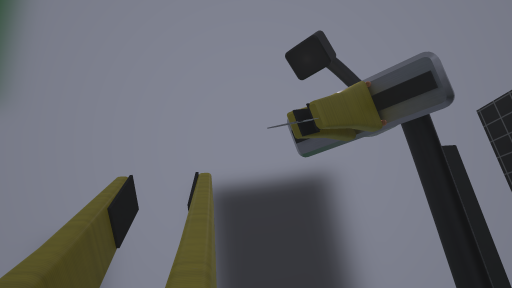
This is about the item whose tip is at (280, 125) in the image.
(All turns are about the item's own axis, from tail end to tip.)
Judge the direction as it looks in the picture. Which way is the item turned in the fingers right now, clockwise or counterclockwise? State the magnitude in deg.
Clockwise, 10 deg
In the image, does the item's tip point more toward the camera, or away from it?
Toward
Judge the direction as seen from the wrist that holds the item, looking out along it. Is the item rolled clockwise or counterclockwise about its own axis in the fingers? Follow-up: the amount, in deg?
Counterclockwise, 10 deg
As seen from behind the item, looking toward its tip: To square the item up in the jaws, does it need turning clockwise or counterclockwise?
Clockwise
